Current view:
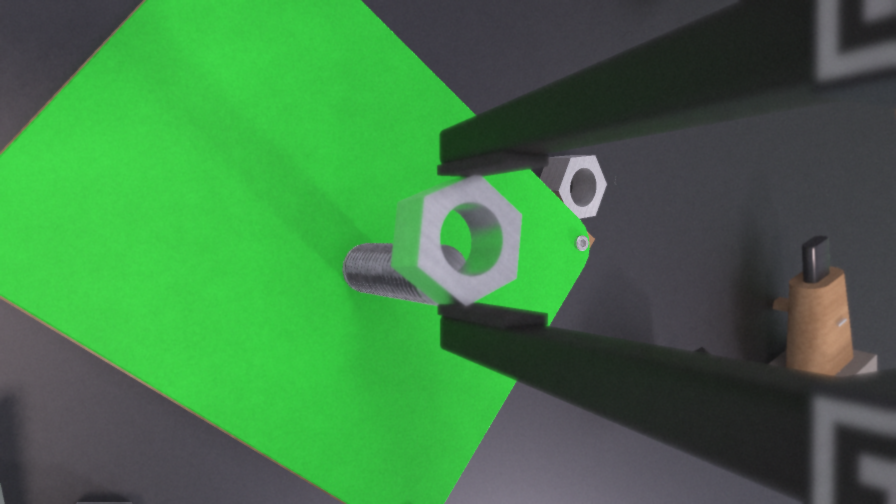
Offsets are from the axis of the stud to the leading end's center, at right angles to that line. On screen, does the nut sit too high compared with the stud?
Yes
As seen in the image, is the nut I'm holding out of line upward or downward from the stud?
upward
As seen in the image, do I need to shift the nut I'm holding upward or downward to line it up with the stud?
downward
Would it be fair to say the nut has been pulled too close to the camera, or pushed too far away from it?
pulled
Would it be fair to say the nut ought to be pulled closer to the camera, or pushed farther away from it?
pushed
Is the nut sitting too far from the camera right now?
No
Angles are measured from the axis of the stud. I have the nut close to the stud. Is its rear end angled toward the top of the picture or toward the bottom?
Top
